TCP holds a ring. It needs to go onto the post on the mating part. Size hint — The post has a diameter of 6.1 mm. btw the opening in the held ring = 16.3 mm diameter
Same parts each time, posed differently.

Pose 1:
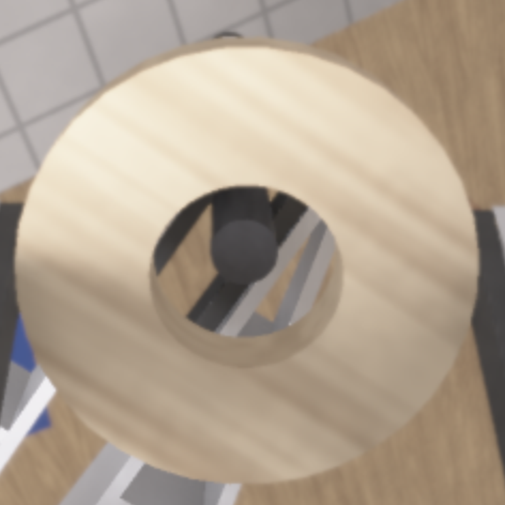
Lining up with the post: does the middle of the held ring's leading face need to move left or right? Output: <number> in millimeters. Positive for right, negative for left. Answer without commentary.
0.0
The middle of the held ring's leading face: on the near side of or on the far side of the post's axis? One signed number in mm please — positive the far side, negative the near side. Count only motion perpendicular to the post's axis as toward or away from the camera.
0.0
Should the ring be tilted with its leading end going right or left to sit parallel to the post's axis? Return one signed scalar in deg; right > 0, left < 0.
0
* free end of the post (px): (244,252)
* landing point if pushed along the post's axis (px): (244,252)
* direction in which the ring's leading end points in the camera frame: [0.01, -0.28, 0.96]
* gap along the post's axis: 0.1 mm

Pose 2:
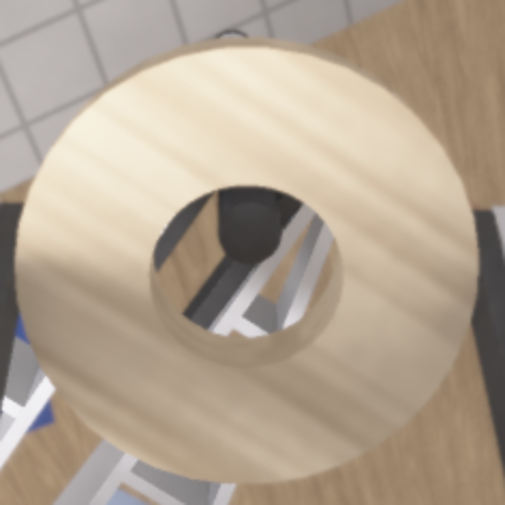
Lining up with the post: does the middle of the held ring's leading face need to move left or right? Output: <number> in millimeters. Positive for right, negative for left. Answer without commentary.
0.7
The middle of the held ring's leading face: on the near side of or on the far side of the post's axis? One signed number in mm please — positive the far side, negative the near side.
-0.2
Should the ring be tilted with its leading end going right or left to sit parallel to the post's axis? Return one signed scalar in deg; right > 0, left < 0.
0
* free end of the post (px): (249,233)
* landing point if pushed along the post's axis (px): (242,232)
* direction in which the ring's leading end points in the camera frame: [0.01, -0.28, 0.96]
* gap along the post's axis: 5.9 mm

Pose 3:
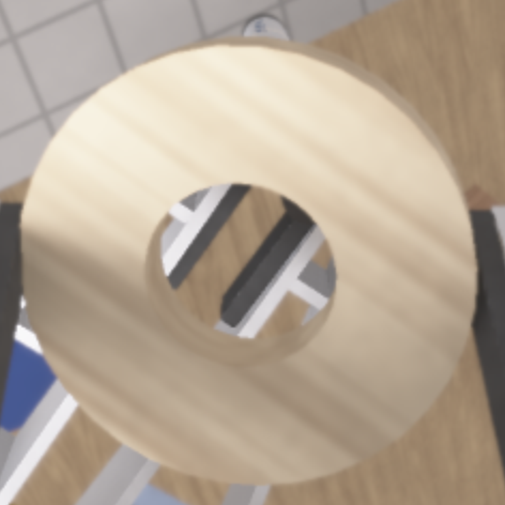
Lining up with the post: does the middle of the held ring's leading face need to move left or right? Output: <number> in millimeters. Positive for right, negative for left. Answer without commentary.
6.7
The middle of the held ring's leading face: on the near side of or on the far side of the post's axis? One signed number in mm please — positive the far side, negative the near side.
0.5
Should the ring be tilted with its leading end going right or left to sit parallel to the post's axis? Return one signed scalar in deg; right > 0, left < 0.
-10
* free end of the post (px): (311,195)
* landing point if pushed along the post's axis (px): (246,212)
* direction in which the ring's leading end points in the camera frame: [0.18, -0.26, 0.95]
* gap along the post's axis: 12.4 mm

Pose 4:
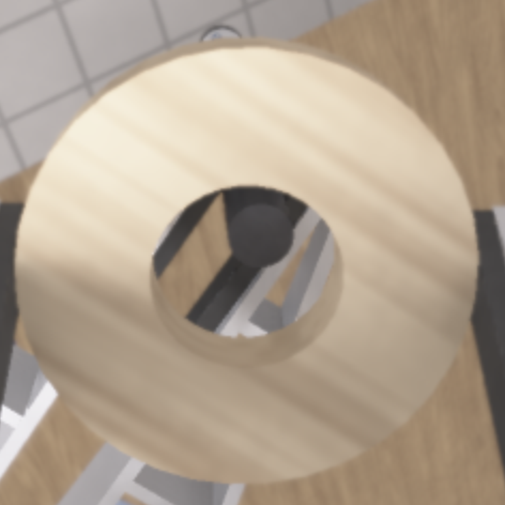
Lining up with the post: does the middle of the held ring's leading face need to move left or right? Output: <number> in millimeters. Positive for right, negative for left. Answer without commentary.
1.8
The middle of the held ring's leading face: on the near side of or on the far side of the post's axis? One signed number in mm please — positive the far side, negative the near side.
0.4
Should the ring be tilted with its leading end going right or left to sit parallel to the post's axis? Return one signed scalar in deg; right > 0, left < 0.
0
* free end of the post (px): (260,236)
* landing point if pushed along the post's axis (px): (241,243)
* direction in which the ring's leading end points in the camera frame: [-0.01, -0.28, 0.96]
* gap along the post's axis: 2.6 mm
